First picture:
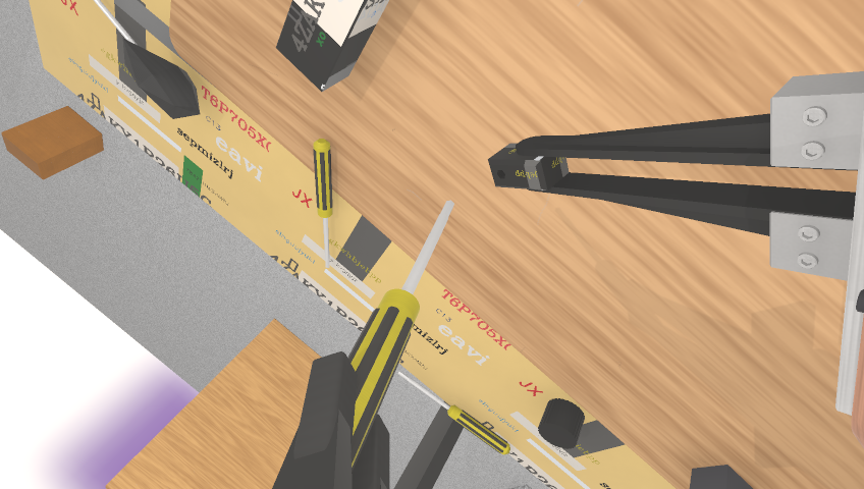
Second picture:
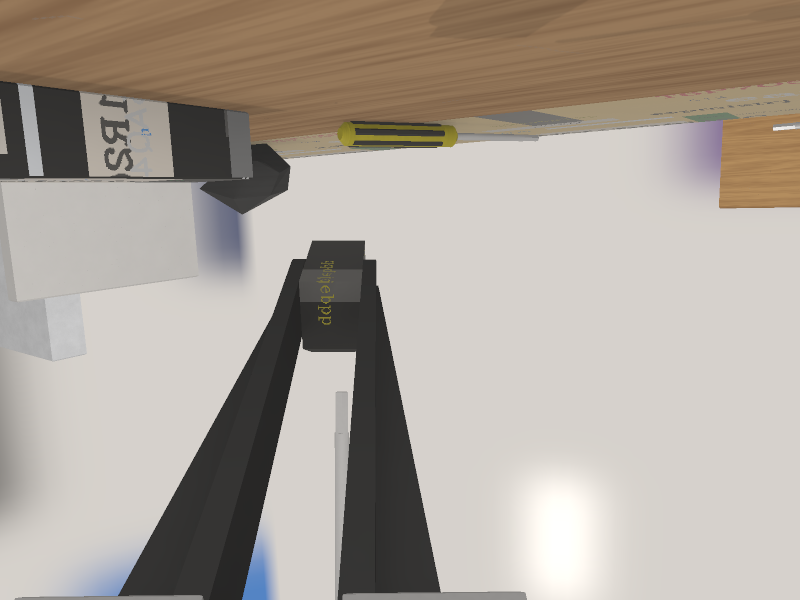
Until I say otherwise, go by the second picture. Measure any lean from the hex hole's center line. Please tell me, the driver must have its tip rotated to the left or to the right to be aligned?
To the left.

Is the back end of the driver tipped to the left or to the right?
left

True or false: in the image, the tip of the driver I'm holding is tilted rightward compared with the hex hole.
True

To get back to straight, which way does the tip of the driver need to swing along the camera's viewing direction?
Toward the camera

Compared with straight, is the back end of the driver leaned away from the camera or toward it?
Toward the camera

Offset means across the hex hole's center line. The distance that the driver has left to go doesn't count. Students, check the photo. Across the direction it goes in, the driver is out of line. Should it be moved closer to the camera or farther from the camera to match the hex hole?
Closer

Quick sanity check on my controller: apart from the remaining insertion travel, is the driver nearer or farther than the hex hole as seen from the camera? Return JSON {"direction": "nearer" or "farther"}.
{"direction": "farther"}

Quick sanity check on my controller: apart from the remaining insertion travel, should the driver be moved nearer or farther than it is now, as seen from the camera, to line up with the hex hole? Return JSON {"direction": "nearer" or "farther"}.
{"direction": "nearer"}
